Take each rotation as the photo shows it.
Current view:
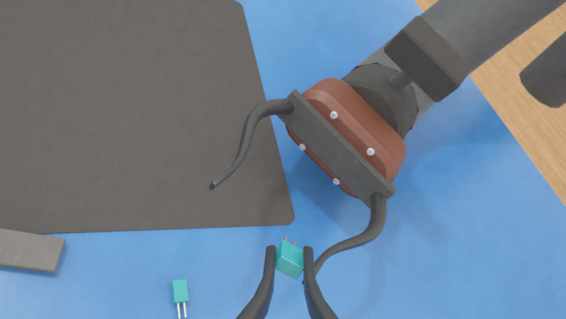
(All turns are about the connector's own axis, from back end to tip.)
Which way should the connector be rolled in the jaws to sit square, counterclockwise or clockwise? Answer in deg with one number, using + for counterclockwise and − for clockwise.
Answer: +29
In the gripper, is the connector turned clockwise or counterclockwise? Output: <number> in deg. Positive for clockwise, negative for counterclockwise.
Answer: +29
